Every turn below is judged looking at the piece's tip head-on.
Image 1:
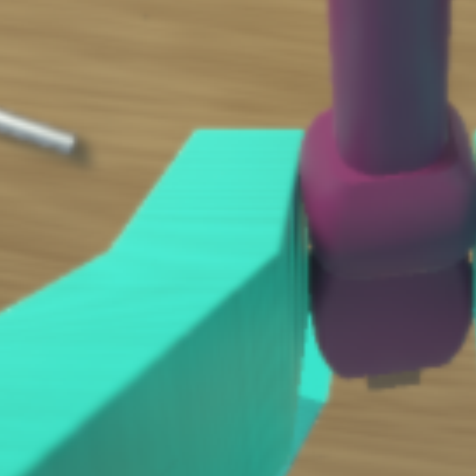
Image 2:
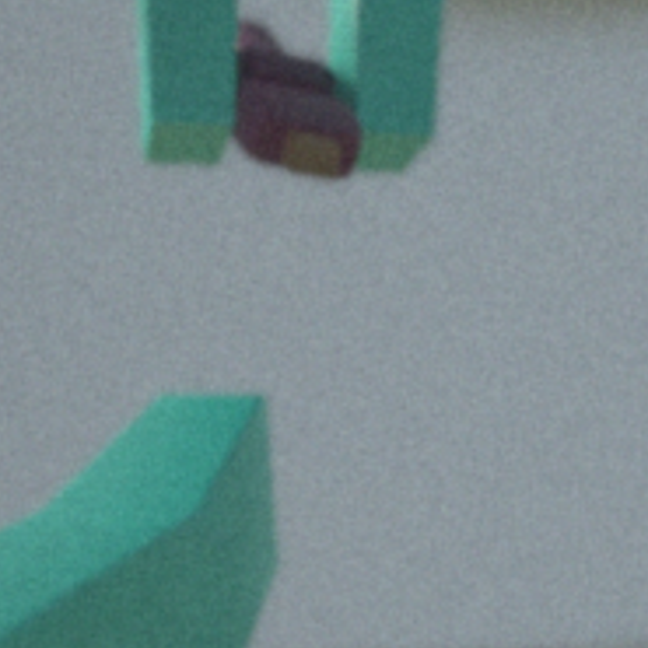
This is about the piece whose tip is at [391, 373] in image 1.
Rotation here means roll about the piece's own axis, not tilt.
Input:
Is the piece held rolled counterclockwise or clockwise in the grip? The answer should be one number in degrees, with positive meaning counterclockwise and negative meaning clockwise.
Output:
-8
